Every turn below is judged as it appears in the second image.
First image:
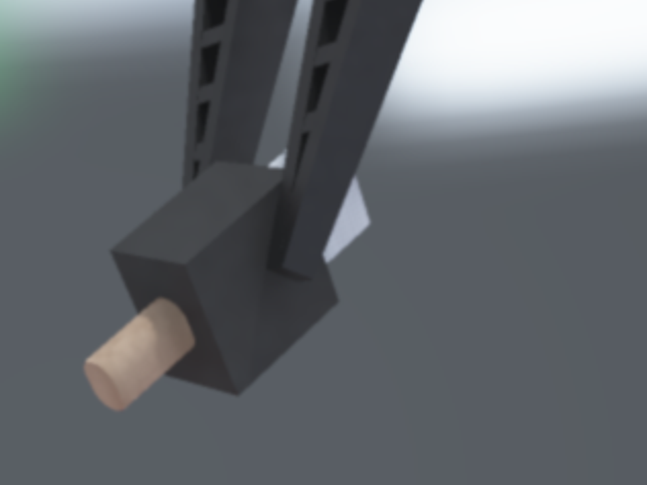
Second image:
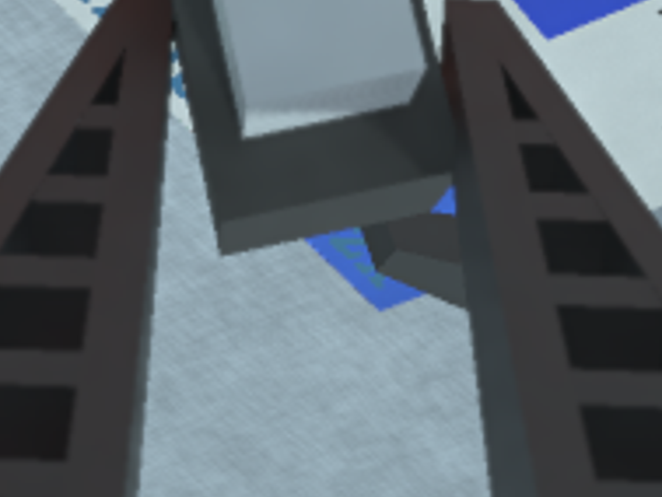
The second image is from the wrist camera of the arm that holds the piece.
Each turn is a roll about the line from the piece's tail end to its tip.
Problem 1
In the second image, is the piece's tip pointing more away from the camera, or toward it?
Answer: away
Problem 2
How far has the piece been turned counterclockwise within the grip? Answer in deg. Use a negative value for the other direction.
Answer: 14.2
